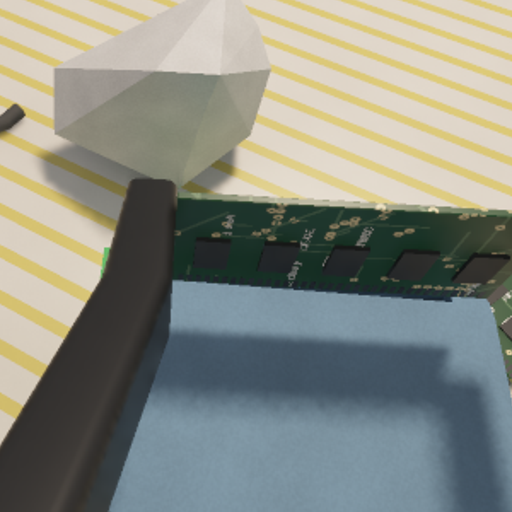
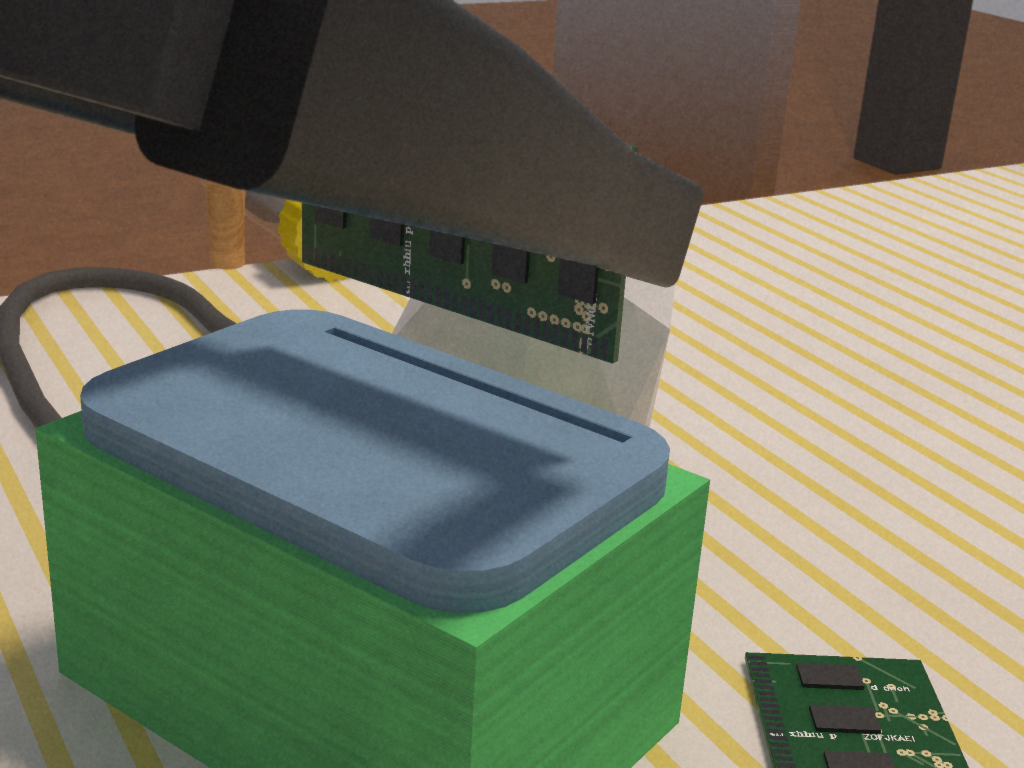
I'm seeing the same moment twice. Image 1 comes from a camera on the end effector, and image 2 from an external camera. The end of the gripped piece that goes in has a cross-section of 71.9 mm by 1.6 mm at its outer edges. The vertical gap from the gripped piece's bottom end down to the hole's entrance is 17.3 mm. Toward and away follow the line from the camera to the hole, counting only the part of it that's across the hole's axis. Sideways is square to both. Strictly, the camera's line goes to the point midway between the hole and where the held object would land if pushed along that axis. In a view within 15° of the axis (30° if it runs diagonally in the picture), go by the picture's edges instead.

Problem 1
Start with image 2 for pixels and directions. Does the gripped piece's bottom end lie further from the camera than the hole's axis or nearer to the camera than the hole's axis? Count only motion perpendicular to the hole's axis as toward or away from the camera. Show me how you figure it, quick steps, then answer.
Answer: Image 2: lower end at (449, 309), hole at (467, 380)
Image 1: lower end at (328, 286), hole at (307, 284)
Let g be the gap along the axis, d the offset away from image 2's camera, and s the offset to the right in image 2
s ≈ -4.0 mm
In image 2 it looks 12.9 mm out along the axis: 0.91 g + 0.42 d = 12.9
In image 1 it looks 4.2 mm across the axis (right is positive): -0.89 d + 0.45 s = 4.2
Solving: g = 17.3 mm, d = -6.7 mm
=> nearer
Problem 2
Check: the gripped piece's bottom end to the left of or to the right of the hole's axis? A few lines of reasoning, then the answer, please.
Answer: Lower end at (449, 309), hole at (467, 380)
Gap along the axis ≈ 17.3 mm
Pushed straight in, it lands at (445, 394)
Its miss has a component of 20.8 px to the left
Scale that way ≈ 5.24 px/mm
Offset = 20.8 / 5.24 = 4.0 mm
=> left
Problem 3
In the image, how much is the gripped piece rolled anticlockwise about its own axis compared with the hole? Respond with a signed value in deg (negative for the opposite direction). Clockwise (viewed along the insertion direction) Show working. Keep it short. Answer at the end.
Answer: Across its lower end, its midline runs from (310, 263) to (608, 360)
Matched to the hole, that would run from (313, 263) to (605, 362)
So it's rolled about 1° anticlockwise
=> +1
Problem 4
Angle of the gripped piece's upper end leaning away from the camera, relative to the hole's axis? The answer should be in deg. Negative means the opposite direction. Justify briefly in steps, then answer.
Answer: Lower end at (449, 309)
10 mm back along its center line: (451, 257)
If it were straight, that would be at (451, 257)
The difference has a component of 0.0 px nearer to the camera
At about 1.87 px/mm, that's 0.0 / 1.87 = 0.0 mm
Its upper end leans asin(0.0 / 10) = 0° that way
=> 0
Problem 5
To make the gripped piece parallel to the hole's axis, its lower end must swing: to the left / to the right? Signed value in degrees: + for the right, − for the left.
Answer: 0
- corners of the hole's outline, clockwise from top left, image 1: (166, 268), (450, 290), (452, 301), (166, 279)
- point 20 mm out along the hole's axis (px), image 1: (324, 250)
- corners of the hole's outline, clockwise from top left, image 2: (323, 330), (334, 326), (631, 436), (622, 442)
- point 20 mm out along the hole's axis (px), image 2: (471, 283)
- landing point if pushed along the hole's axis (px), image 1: (313, 314)
